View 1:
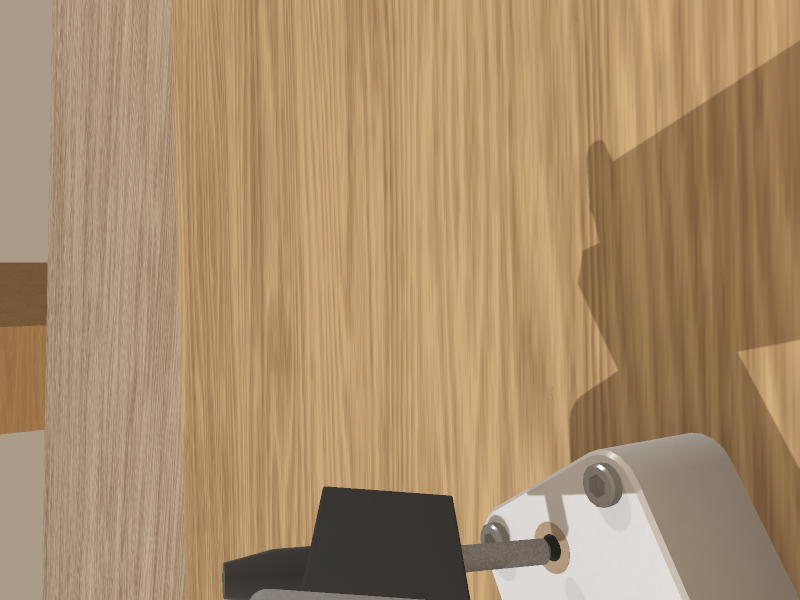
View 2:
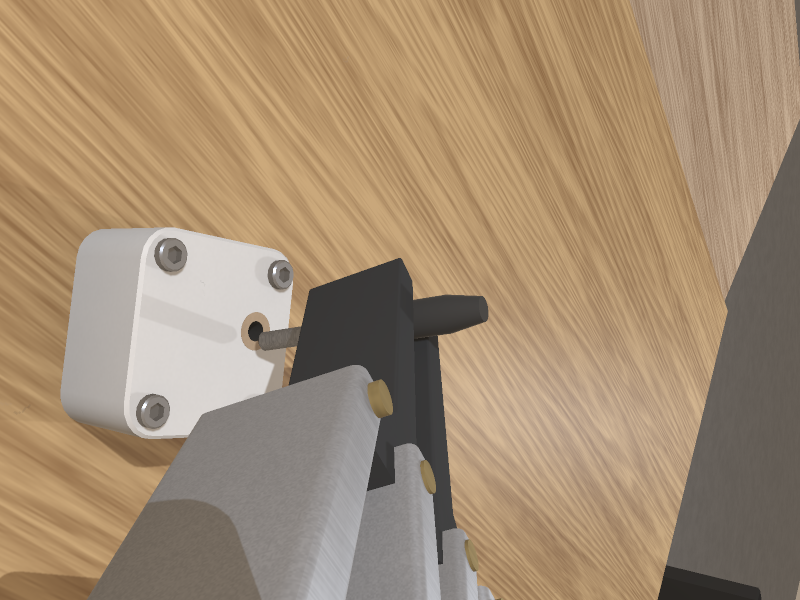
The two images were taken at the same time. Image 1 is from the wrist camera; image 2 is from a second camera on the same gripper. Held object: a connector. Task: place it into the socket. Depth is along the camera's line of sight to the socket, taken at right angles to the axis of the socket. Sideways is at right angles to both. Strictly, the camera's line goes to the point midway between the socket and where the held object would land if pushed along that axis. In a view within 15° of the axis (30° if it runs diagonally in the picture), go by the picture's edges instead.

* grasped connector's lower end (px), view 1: (546, 551)
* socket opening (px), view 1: (551, 547)
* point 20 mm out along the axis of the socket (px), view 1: (452, 573)
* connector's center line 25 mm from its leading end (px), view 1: (396, 564)
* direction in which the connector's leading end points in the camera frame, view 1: [0.95, 0.01, 0.30]
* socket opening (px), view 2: (255, 331)
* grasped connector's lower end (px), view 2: (262, 341)
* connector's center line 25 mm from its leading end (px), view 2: (364, 326)
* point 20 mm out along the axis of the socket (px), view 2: (324, 337)
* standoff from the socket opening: 3.0 mm
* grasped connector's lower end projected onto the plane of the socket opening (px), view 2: (252, 340)
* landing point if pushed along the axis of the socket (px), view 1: (560, 547)
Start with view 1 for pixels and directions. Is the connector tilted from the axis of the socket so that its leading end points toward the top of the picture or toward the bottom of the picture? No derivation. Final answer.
down
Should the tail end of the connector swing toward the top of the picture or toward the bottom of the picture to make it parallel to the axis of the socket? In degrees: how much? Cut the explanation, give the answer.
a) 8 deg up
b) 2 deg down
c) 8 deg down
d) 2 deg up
c
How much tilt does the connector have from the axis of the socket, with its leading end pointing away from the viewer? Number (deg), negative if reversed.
-13
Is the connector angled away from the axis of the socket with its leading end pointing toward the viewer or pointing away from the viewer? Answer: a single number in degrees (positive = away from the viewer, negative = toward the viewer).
-13
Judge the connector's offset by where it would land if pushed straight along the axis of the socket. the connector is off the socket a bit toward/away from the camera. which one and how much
toward, 2.1 mm
